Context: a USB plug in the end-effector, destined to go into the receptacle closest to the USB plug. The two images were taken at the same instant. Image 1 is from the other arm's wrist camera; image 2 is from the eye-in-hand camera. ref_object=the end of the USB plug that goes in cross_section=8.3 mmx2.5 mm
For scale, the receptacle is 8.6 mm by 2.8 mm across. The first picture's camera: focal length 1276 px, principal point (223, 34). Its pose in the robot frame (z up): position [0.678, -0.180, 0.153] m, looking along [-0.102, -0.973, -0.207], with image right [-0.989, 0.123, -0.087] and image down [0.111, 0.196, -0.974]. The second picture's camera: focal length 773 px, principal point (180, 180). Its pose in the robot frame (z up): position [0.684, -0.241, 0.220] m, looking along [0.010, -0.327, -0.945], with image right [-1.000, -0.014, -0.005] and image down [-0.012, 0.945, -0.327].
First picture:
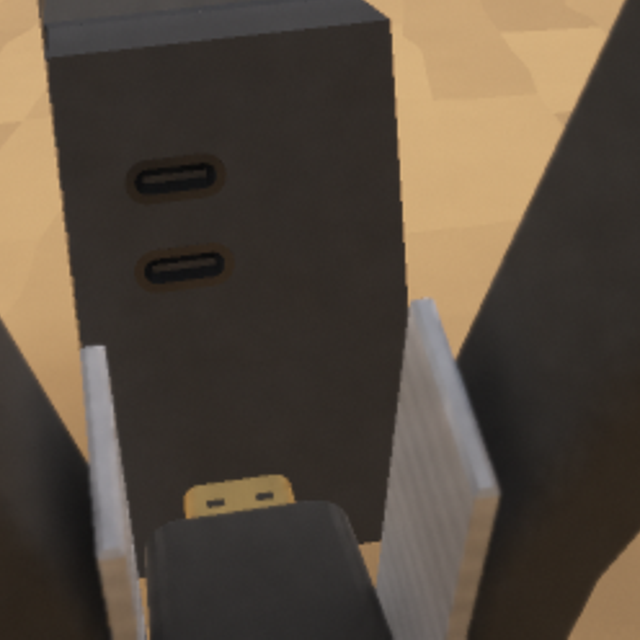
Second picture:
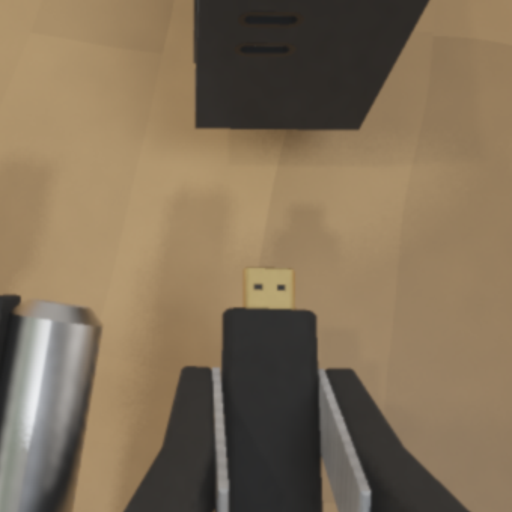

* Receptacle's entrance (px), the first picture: (184, 267)
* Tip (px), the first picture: (237, 493)
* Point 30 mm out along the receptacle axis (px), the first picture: (218, 403)
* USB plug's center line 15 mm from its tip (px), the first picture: (261, 605)
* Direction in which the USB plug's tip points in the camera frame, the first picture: [-0.09, -0.13, 0.99]
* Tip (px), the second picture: (268, 269)
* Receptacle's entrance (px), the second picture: (264, 49)
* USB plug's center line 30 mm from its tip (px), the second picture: (270, 467)
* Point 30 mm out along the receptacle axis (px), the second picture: (268, 215)
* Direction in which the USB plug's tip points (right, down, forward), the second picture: [0.04, -0.92, 0.39]
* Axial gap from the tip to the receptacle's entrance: 38.0 mm
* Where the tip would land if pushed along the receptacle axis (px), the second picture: (263, 58)
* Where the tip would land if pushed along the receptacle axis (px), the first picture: (189, 297)

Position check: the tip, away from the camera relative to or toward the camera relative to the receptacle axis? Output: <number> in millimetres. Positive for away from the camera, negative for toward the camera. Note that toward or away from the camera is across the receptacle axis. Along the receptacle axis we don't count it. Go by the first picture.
3.4

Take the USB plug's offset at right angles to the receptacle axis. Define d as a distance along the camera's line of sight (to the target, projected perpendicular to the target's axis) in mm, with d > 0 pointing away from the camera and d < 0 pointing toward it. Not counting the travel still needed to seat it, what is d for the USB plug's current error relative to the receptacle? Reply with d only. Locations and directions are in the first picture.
3.4

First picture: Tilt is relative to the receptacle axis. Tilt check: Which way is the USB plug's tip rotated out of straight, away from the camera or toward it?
The tip is rotated 4° away from the camera.

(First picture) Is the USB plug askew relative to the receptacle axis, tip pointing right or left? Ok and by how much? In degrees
Right, 1°

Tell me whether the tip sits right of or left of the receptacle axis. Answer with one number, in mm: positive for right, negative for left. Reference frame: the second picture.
-0.2

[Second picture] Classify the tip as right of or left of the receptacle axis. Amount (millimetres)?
Left, 0.2 mm
